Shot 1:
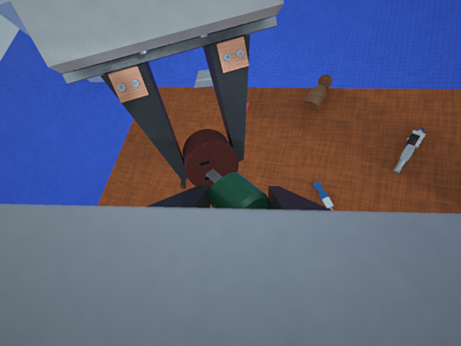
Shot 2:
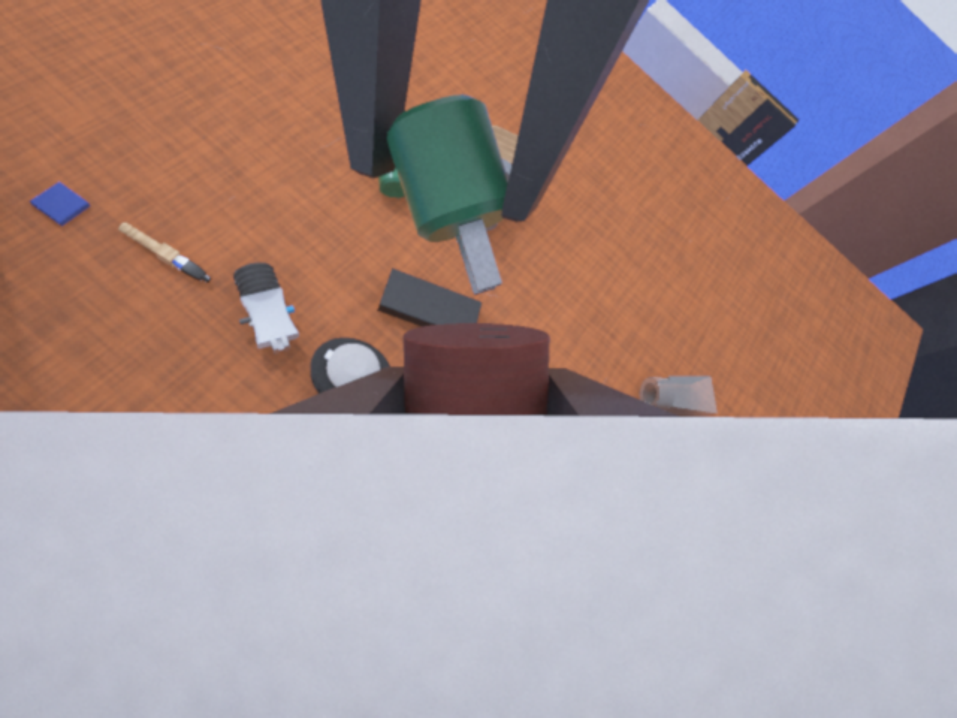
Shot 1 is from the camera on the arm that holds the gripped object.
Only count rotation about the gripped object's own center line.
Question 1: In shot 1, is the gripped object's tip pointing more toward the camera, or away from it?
away
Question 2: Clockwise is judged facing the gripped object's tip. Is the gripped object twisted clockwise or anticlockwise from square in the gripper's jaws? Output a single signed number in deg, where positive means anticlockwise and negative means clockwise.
-18
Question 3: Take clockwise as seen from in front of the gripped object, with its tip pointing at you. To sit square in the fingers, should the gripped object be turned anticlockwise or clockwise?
anticlockwise
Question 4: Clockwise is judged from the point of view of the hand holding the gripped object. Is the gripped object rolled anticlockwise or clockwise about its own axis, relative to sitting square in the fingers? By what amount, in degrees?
anticlockwise, 18 degrees
